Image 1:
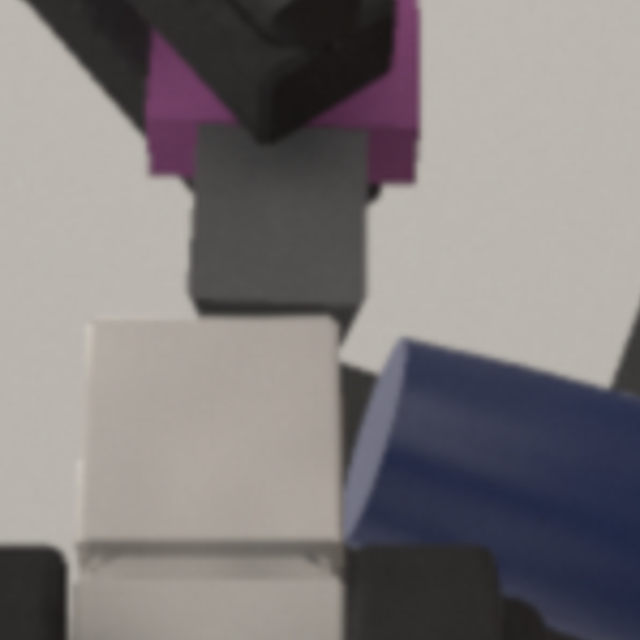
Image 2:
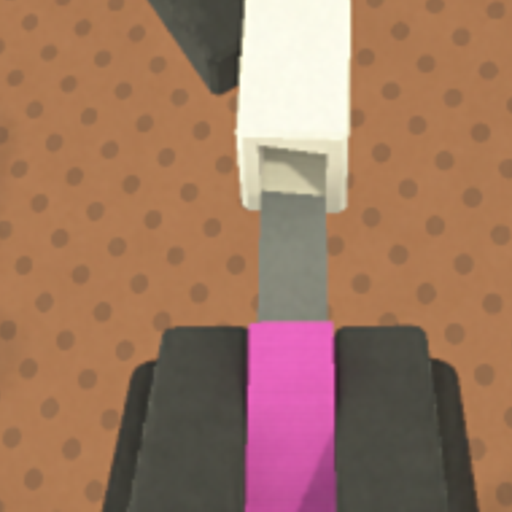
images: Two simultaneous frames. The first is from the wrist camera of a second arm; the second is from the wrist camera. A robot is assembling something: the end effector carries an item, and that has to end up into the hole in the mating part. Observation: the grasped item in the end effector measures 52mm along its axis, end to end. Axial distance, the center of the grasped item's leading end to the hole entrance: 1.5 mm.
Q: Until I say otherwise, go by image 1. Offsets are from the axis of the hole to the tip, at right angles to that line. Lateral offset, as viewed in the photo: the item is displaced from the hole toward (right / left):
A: Right
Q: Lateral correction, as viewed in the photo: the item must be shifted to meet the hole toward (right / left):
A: Left
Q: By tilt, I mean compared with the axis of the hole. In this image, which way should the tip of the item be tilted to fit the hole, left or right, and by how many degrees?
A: Right, 2.1 degrees
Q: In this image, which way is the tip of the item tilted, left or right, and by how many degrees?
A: Left, 2.1 degrees
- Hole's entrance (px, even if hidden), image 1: (214, 351)
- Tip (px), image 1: (275, 325)
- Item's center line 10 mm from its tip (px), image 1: (282, 157)
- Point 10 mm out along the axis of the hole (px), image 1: (217, 176)
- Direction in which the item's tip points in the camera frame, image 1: [-0.04, 0.72, -0.69]
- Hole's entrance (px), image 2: (292, 176)
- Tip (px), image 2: (294, 214)
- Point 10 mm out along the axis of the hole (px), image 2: (287, 313)
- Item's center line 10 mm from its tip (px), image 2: (294, 354)
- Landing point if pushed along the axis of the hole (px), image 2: (295, 195)
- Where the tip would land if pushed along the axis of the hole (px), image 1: (275, 353)
